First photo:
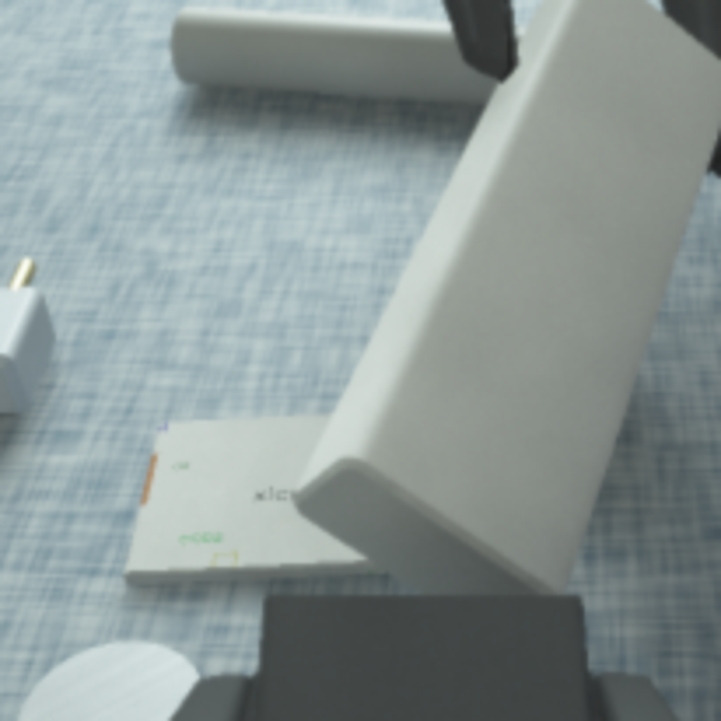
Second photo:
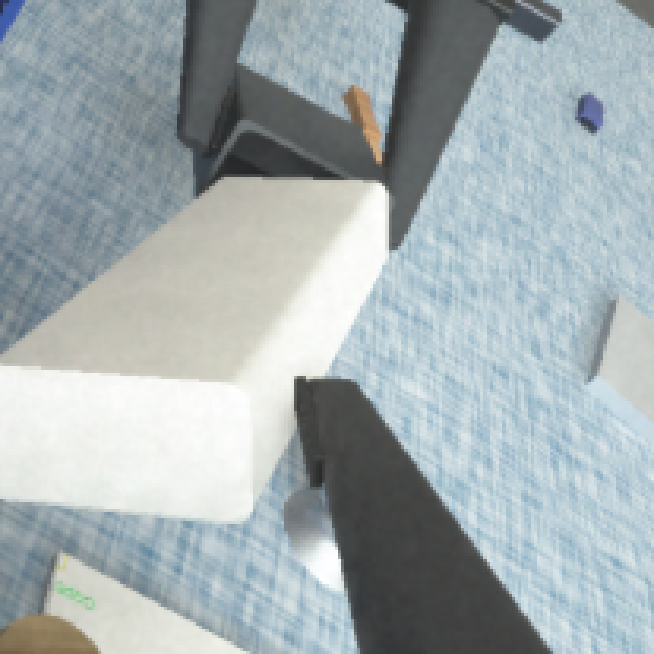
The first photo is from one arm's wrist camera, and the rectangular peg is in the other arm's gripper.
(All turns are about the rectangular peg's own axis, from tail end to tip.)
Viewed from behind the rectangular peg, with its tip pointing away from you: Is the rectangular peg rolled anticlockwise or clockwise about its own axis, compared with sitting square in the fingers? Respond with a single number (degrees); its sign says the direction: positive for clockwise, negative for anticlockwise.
-1.7

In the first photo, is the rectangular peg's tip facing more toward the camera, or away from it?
Toward
